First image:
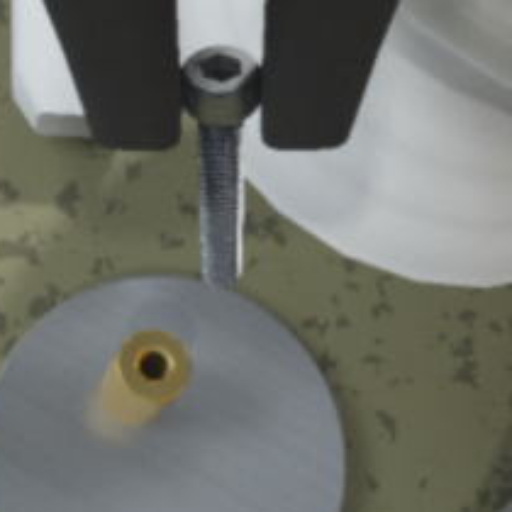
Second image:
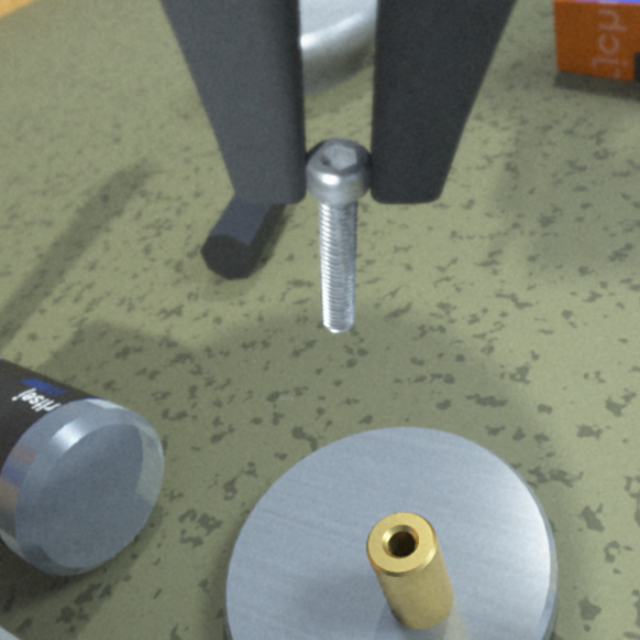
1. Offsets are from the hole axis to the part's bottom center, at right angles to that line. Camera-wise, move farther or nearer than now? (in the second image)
Nearer
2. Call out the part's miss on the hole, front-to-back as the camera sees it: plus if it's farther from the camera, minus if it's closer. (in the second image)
+1.6 mm
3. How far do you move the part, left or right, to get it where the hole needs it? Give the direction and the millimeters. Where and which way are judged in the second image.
1.6 mm left
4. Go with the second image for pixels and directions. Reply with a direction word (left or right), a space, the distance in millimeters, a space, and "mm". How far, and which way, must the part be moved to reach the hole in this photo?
left 1.6 mm
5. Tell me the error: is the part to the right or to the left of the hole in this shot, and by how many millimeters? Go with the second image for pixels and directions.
To the right, 1.6 millimeters
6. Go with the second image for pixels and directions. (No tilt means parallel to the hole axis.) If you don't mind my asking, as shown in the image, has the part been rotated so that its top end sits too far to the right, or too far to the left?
Its top end sits 11° too far to the right.
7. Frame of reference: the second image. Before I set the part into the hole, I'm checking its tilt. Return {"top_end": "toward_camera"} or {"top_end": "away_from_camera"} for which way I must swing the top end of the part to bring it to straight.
{"top_end": "away_from_camera"}
